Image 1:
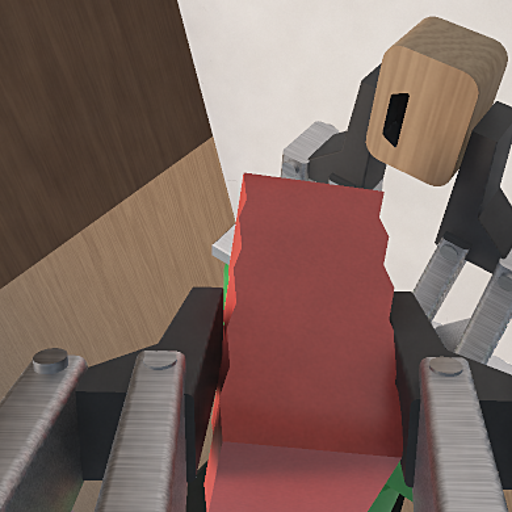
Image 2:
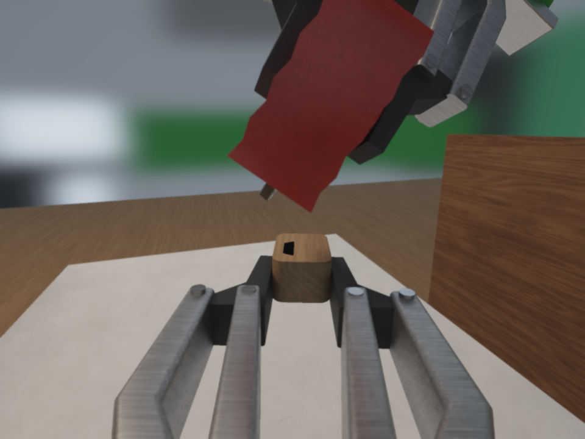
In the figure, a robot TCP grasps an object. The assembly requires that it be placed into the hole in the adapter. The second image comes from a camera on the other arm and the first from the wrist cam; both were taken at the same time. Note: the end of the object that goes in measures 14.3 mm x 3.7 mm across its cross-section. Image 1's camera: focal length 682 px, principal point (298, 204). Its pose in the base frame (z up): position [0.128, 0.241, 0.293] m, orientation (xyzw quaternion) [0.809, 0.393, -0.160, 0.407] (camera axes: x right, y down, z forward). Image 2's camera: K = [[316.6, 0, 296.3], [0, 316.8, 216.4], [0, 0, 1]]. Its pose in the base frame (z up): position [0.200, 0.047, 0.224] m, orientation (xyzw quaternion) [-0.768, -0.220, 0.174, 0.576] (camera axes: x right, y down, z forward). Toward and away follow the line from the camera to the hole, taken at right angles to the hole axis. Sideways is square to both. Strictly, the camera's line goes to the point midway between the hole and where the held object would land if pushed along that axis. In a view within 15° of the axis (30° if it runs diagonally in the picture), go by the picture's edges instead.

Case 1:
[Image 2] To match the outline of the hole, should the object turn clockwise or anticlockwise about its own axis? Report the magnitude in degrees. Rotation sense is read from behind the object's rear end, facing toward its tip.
5° anticlockwise
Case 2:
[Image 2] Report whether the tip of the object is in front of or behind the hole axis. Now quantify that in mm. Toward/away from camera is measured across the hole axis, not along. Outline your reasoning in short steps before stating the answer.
Image 2: tip at (266, 194), hole at (288, 247)
Image 1: tip at (301, 212), hole at (394, 118)
Let g be the gap along the axis, d the offset away from image 2's camera, and s the offset to the right in image 2
s ≈ -7.7 mm
In image 2 it looks 17.2 mm out along the axis: 0.93 g + 0.37 d + 0.01 s = 17.2
In image 1 it looks 27.7 mm out along the axis: 0.65 g - 0.66 d - 0.37 s = 27.7
Solving: g = 24.1 mm, d = -13.9 mm
=> 13.9 mm in front
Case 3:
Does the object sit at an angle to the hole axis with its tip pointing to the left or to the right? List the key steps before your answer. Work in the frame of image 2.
Tip at (266, 194)
50 mm back along its center line: (361, 50)
If it were straight, that would be at (264, 17)
The difference has a component of 96.7 px to the right
At about 3.56 px/mm, that's 96.7 / 3.56 = 27.2 mm
Its rear end leans asin(27.2 / 50) = 33° that way, so its tip points to the left
=> Left
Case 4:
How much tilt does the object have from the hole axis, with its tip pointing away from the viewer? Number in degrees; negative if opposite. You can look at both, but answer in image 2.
4
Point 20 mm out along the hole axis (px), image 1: (347, 165)
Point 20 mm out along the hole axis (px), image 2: (289, 197)
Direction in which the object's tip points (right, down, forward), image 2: [-0.56, 0.79, 0.25]
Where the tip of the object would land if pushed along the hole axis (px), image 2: (267, 263)
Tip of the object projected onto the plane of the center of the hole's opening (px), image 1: (358, 156)
